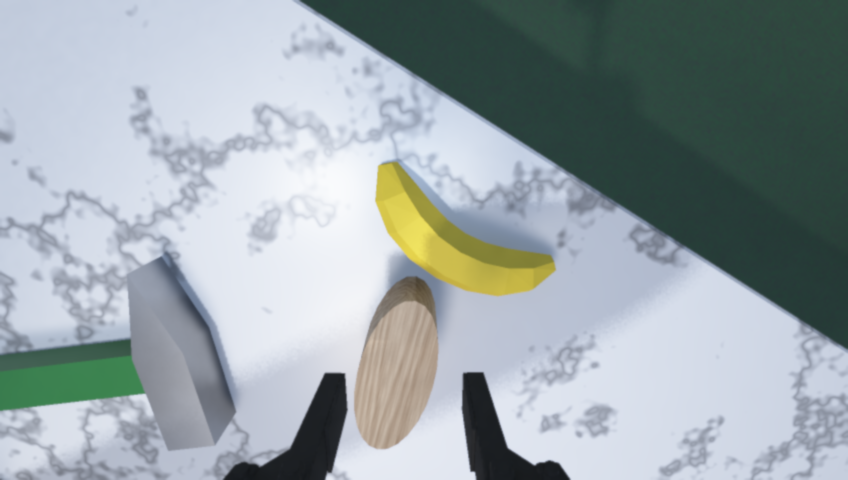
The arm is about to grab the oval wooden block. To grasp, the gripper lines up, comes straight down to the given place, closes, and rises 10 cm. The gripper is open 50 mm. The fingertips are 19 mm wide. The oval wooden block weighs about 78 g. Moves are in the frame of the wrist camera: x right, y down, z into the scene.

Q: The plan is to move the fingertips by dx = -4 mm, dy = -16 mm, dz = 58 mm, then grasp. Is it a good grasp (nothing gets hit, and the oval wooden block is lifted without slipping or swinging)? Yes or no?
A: Yes

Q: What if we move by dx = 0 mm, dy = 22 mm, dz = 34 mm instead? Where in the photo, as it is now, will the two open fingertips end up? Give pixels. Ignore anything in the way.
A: (359, 409) and (455, 409)

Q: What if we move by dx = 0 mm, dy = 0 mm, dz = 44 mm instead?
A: (362, 361) and (454, 360)

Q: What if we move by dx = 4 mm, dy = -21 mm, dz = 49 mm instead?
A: (371, 319) and (461, 319)

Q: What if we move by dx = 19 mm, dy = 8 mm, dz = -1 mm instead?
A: (391, 410) and (507, 409)

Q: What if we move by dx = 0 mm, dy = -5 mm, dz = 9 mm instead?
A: (350, 373) and (460, 373)

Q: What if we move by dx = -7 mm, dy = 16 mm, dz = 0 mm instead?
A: (329, 427) and (445, 427)

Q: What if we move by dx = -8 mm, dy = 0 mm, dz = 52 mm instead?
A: (350, 356) and (439, 356)
